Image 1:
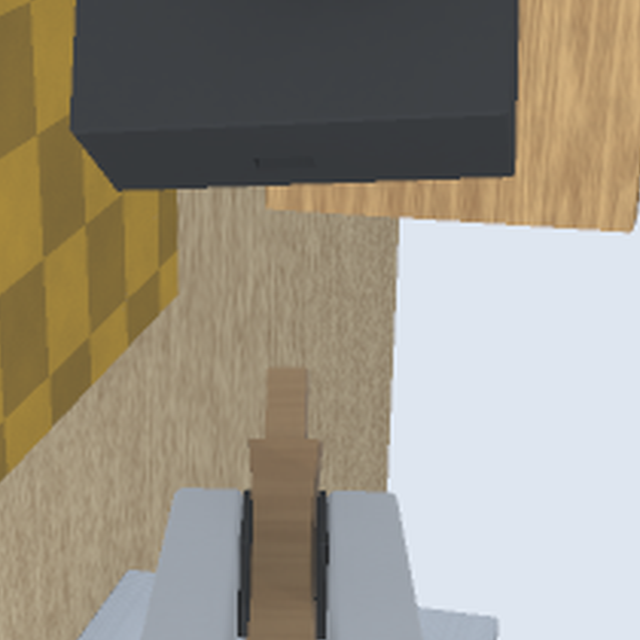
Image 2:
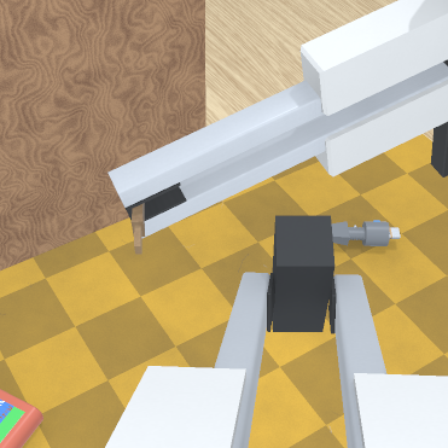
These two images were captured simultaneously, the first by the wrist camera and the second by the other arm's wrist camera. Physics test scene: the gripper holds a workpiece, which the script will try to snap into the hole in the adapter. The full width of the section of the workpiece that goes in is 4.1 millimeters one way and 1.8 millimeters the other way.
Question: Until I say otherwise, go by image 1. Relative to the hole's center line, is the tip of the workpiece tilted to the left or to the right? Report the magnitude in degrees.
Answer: left, 1 degree
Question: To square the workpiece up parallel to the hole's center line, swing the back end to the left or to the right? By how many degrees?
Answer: left, 1 degree
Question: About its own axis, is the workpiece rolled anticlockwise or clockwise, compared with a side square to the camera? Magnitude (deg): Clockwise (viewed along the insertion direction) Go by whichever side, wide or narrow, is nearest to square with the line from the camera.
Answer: Can't tell exactly from this view: somewhere between 13 degrees clockwise and 24 degrees anticlockwise. A closer look or another angle would help.
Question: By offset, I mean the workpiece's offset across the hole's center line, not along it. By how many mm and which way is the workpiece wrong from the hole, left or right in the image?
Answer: 1.0 mm right
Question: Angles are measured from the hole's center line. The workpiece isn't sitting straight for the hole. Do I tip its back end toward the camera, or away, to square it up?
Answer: Toward
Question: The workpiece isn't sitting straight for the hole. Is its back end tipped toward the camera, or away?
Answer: Away
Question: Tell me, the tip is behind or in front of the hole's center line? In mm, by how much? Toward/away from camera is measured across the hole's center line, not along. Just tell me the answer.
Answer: behind, 45.2 mm
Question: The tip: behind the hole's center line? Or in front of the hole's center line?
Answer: behind
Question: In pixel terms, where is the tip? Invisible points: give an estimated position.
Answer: (288, 368)
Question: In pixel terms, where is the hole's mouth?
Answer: (284, 163)
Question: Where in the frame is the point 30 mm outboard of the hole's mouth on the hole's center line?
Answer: (270, 538)
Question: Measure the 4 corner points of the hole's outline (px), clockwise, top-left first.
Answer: (253, 159), (312, 156), (316, 167), (258, 169)
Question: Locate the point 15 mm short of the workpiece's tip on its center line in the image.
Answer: (284, 511)
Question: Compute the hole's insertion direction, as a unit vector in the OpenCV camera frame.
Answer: [0.05, -0.99, 0.10]
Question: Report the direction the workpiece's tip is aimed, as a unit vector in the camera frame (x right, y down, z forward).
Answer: [0.03, -1.00, 0.03]
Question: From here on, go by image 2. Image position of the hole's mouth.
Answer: (293, 254)
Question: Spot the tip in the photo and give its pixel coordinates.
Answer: (138, 250)
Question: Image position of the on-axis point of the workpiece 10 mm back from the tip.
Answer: (138, 223)
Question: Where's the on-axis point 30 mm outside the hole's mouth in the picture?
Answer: (289, 173)
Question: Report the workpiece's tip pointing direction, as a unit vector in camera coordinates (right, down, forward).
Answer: [0.07, 0.84, -0.54]
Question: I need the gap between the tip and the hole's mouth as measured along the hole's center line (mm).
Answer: 6.2 mm
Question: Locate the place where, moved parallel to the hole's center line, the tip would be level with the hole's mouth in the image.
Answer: (136, 267)
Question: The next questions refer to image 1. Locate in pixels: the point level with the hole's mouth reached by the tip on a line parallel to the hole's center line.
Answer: (290, 309)
